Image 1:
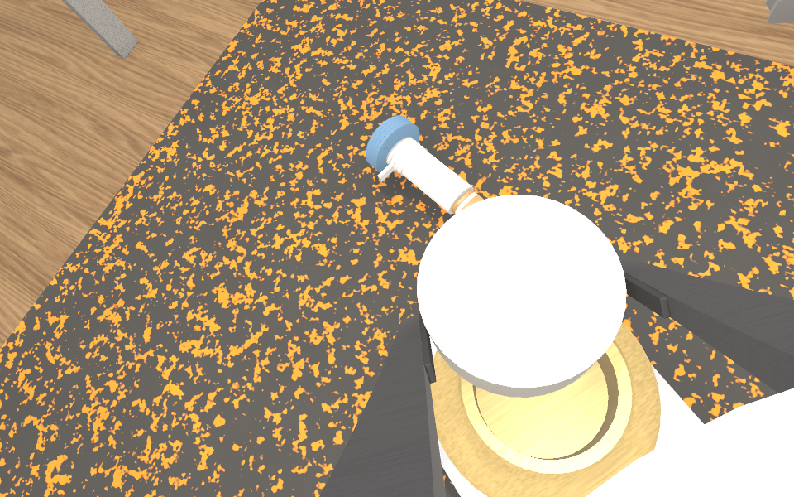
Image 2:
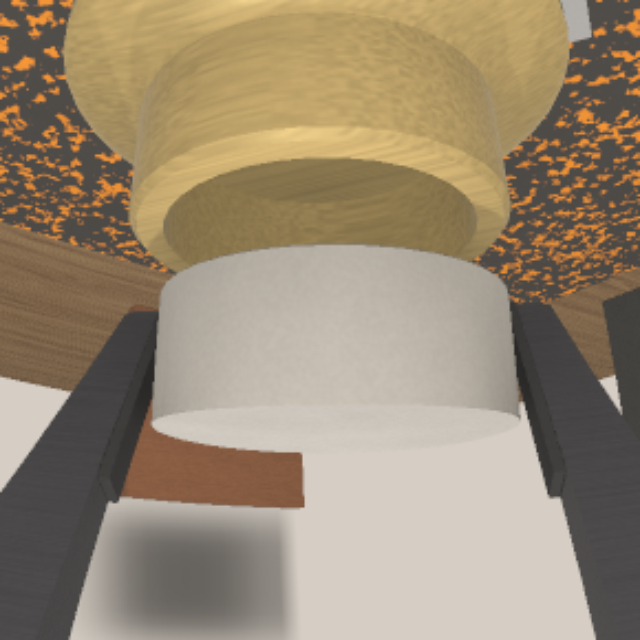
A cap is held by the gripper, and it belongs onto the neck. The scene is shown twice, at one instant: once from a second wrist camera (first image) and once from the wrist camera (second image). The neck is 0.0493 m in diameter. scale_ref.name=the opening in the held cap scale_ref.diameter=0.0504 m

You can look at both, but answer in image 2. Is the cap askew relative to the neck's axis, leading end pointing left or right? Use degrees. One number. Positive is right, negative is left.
2

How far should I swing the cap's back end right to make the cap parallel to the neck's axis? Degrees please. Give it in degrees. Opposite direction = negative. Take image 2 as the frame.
2

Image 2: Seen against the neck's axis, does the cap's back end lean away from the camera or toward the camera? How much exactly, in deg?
2° away

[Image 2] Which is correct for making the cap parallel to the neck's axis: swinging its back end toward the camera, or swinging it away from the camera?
Toward

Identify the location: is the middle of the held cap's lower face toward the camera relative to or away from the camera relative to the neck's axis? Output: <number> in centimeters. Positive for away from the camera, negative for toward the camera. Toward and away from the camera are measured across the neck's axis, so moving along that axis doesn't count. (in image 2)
2.42

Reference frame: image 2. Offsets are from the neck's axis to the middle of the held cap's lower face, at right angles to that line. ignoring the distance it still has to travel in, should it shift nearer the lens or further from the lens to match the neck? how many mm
nearer the lens, 24.2 mm
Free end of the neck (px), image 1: (543, 384)
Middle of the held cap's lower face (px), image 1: (514, 305)
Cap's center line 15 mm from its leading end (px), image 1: (516, 289)
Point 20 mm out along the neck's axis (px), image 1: (548, 375)
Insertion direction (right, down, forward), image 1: [0.21, 0.36, 0.91]
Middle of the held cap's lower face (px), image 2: (334, 308)
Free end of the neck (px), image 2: (320, 238)
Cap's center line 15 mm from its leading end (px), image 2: (335, 401)
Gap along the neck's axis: 0.13 cm
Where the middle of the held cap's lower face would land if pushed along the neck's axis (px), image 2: (334, 301)
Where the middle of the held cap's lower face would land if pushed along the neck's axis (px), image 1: (514, 306)

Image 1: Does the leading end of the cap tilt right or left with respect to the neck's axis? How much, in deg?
1° left

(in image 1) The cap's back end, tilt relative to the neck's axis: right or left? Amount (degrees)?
1° right
